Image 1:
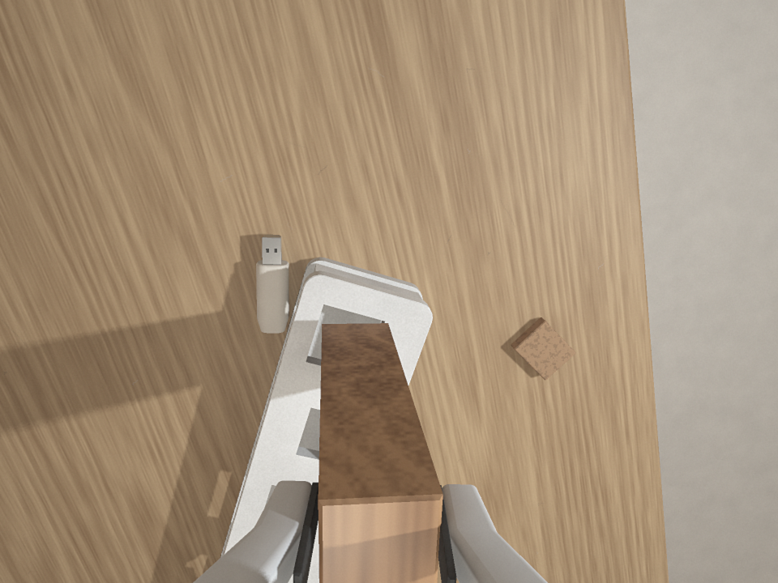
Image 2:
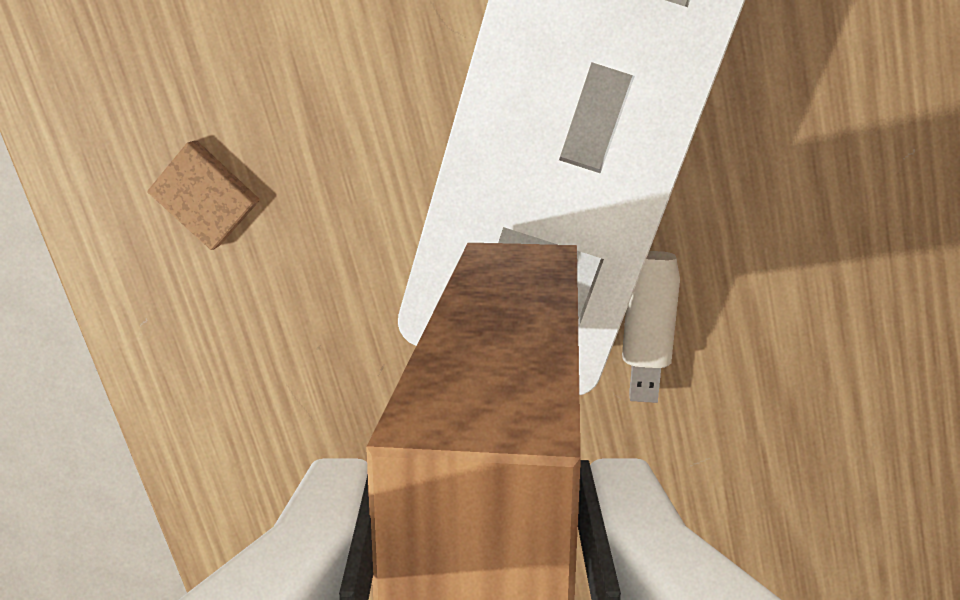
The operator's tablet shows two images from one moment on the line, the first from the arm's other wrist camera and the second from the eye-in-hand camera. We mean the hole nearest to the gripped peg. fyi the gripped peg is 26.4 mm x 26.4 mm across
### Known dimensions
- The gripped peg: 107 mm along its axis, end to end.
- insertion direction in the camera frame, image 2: [0.11, -0.31, 0.95]

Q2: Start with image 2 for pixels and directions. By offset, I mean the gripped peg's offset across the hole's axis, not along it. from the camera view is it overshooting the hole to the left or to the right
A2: to the left
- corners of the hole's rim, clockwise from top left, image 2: [503, 226], [604, 259], [569, 352], [473, 321]
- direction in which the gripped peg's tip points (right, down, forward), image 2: [0.11, -0.31, 0.95]
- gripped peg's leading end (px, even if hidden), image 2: [521, 294]
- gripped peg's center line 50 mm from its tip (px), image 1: [363, 416]
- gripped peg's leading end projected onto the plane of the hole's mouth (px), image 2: [523, 284]
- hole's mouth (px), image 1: [345, 341]
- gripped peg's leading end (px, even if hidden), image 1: [354, 353]
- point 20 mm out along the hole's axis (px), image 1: [347, 361]
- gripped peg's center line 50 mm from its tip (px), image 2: [505, 373]

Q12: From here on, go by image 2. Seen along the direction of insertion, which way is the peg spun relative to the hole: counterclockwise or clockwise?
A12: It's spun counterclockwise.
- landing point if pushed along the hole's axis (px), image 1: [353, 345]
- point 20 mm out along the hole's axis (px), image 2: [533, 316]
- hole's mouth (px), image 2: [537, 290]
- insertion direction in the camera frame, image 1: [-0.10, -0.29, 0.95]

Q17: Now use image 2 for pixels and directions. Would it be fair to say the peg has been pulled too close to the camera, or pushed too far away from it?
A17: pulled

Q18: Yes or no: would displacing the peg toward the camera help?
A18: No
